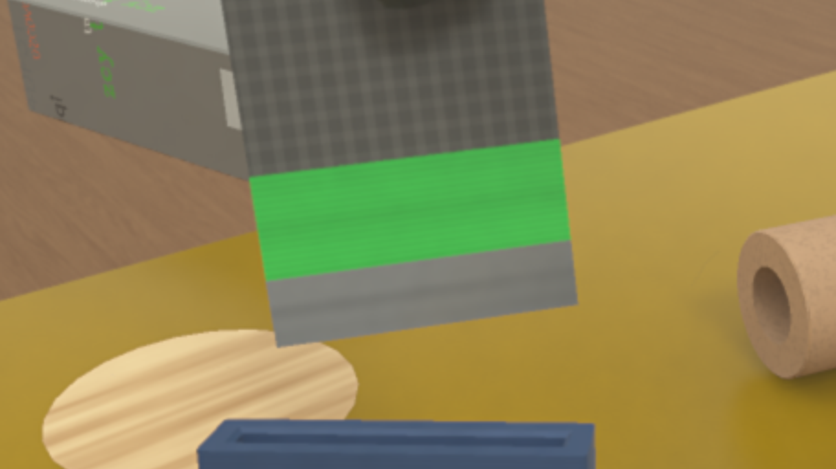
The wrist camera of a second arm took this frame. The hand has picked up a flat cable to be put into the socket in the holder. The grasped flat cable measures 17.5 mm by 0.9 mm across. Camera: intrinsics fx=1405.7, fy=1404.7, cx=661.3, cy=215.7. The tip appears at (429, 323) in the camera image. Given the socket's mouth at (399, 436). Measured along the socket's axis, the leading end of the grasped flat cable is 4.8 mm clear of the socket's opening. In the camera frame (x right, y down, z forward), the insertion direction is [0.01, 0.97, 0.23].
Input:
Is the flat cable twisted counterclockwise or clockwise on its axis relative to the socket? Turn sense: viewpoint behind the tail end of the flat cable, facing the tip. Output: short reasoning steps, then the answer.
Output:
Across its tip, its midline runs from (277, 345) to (577, 302)
Matched to the socket, that would run from (284, 334) to (577, 312)
So it's rolled about 14° counterclockwise
So: Counterclockwise
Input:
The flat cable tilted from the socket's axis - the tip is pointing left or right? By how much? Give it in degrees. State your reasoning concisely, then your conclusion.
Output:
Tip at (429, 323)
10 mm back along its center line: (407, 156)
If it were straight, that would be at (422, 156)
The difference has a component of 15.2 px left
At about 17.81 px/mm, that's 15.2 / 17.81 = 0.9 mm
Its tail end leans asin(0.9 / 10) = 5° that way, so its tip points right
So: 5° right
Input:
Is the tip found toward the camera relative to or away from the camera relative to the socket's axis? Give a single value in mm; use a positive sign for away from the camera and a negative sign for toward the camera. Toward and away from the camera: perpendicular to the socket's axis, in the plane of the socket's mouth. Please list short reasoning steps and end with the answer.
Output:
Tip at (429, 323), socket at (399, 436)
Gap along the axis ≈ 4.8 mm
Pushed straight in, it lands at (433, 401)
Its miss has a component of 32.6 px away from the camera
Scale that way ≈ 6.26 px/mm
Offset = 32.6 / 6.26 = 5.2 mm
So: 5.2
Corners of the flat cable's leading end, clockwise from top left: (277, 343), (576, 300), (578, 304), (276, 348)
